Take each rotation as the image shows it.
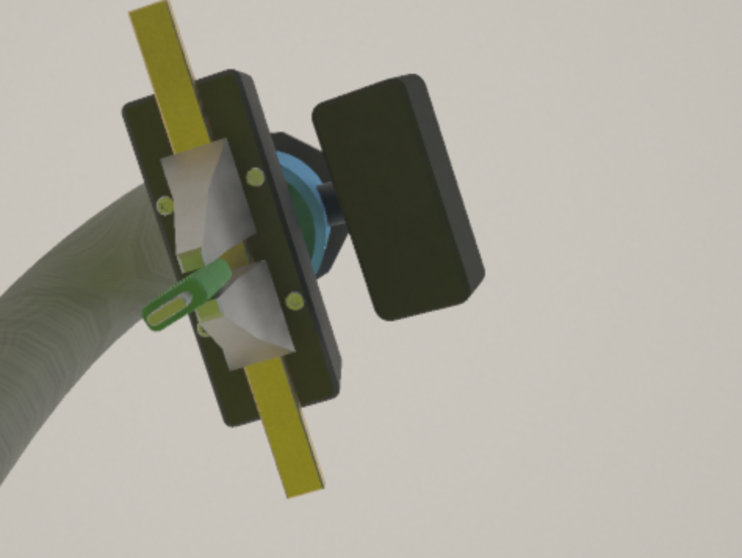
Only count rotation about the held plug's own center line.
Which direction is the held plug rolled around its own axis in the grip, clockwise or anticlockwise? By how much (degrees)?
Anticlockwise, 14.7 deg
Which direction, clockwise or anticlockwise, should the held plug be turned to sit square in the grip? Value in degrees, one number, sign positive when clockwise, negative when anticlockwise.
14.7
